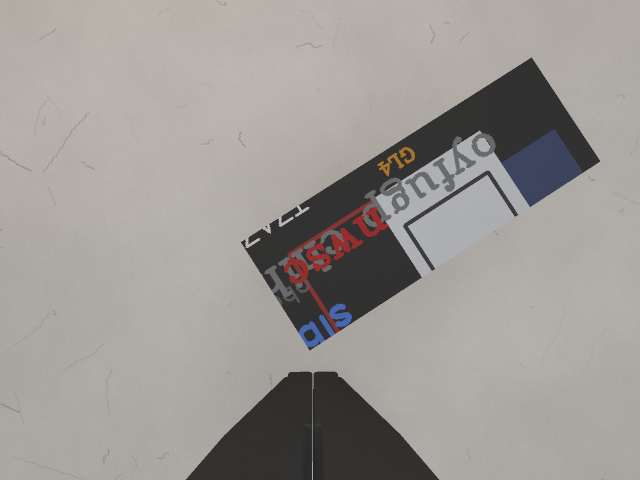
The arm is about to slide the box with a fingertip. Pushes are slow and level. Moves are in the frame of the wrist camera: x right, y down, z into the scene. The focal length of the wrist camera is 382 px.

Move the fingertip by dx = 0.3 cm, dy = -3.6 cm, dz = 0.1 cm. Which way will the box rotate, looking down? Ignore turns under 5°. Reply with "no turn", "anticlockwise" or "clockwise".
clockwise
